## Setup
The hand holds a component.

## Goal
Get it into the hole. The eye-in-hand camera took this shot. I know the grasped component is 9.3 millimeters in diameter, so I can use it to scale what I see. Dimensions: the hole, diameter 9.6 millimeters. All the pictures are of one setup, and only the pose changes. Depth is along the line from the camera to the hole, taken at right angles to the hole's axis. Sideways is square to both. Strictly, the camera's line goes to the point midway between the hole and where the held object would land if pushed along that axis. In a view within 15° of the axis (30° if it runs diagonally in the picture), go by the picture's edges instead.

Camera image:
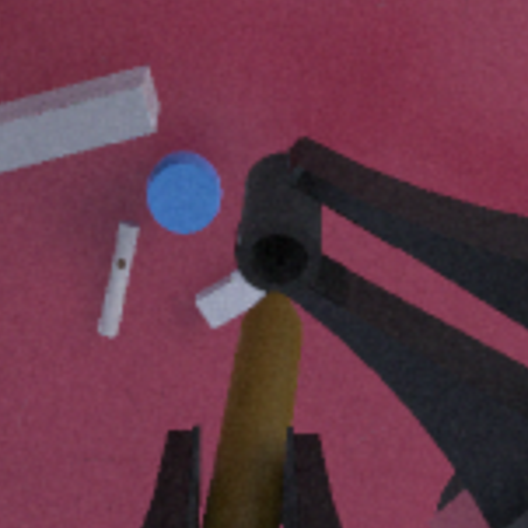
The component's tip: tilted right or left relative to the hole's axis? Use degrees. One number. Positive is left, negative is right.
-3
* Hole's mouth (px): [278, 259]
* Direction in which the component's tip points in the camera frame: [0.12, -0.70, 0.70]

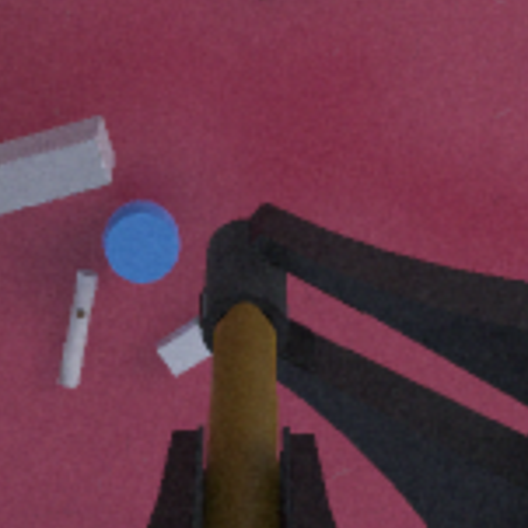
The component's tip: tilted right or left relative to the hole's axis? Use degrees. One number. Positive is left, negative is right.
0
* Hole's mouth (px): [244, 331]
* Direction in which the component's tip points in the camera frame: [0.01, -0.66, 0.75]

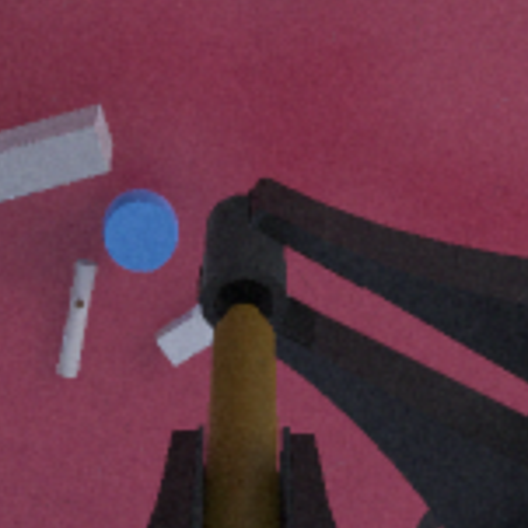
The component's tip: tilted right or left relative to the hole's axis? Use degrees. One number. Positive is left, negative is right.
0
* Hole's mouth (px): [244, 304]
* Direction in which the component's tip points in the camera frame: [0.00, -0.66, 0.75]

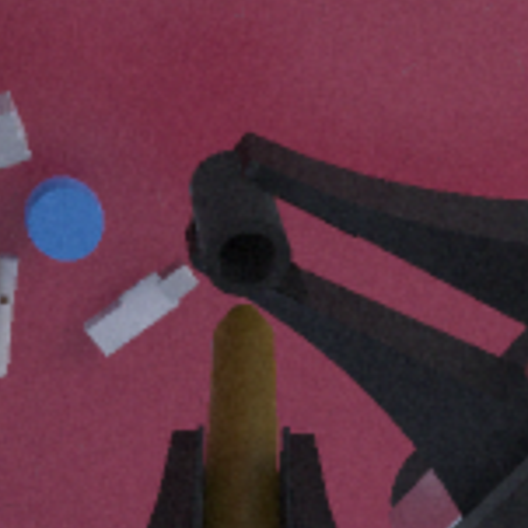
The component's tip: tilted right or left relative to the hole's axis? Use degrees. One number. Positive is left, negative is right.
-8
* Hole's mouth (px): [247, 259]
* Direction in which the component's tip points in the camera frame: [0.00, -0.66, 0.75]

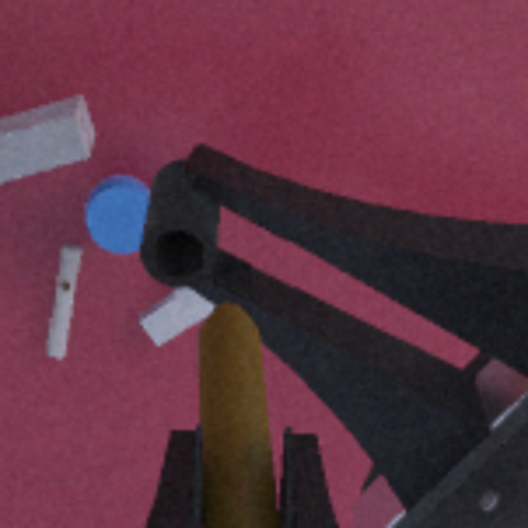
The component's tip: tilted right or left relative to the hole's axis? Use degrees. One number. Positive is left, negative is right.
+3
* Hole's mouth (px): [178, 254]
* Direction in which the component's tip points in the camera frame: [-0.06, -0.66, 0.75]

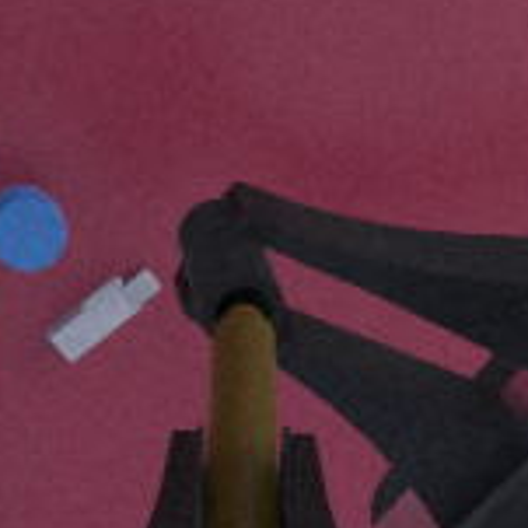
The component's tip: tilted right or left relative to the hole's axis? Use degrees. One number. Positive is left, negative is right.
-11
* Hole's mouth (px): [242, 312]
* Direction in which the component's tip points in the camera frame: [0.00, -0.66, 0.75]

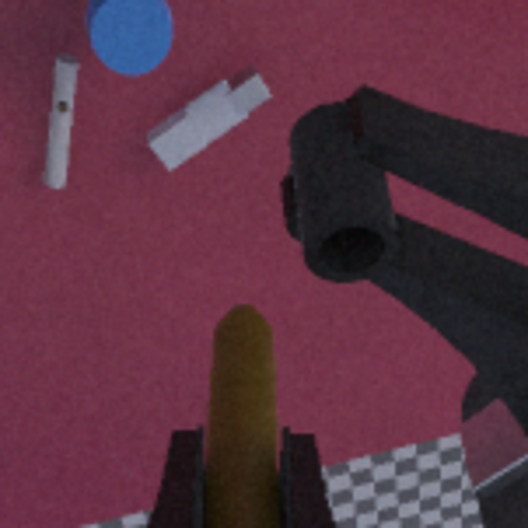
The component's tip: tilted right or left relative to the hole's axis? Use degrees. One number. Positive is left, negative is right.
-2
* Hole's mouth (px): [351, 250]
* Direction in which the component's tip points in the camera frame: [0.00, -0.66, 0.75]

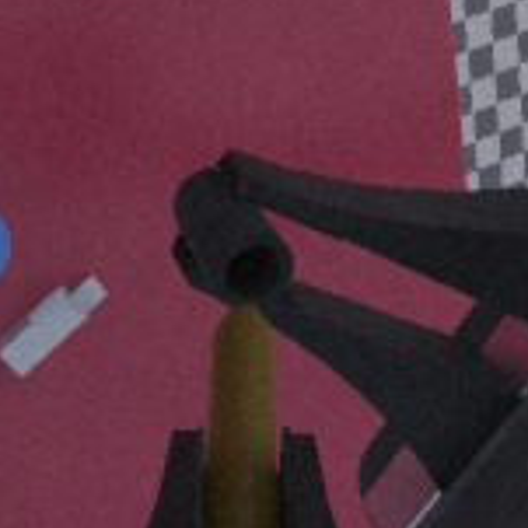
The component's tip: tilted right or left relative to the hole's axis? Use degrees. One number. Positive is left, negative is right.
-16
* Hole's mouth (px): [253, 273]
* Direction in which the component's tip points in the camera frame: [0.00, -0.66, 0.75]
